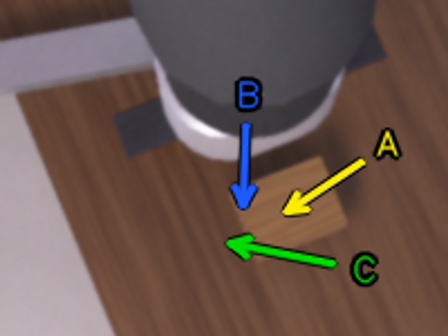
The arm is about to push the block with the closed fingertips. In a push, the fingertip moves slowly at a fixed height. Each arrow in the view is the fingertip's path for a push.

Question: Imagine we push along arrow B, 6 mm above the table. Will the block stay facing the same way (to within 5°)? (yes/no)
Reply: no
